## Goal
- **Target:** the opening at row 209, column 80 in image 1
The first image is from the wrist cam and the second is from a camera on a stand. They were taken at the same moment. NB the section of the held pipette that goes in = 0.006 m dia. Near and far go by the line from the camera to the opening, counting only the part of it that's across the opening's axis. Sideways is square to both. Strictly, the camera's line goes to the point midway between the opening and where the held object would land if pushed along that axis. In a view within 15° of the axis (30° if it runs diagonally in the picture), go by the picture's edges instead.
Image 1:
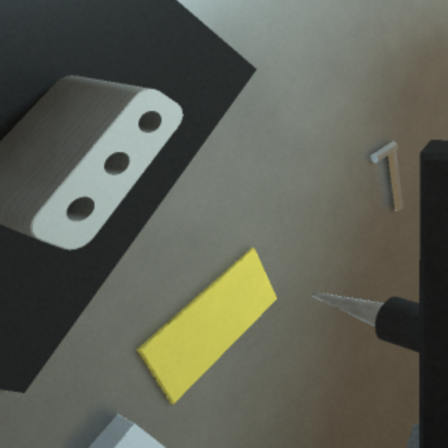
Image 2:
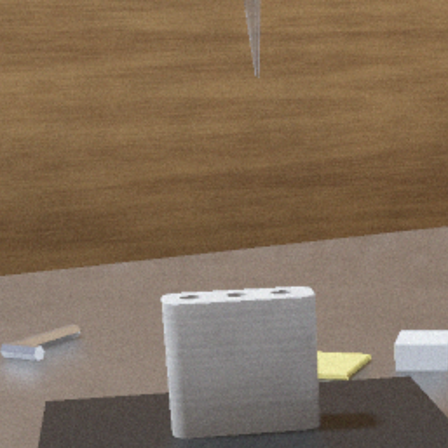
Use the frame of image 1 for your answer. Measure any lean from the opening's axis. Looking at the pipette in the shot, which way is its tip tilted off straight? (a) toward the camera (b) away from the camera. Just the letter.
b
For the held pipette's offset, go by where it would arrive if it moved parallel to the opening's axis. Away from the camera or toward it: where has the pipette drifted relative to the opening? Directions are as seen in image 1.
Away from it
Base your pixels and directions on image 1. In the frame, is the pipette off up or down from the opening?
down
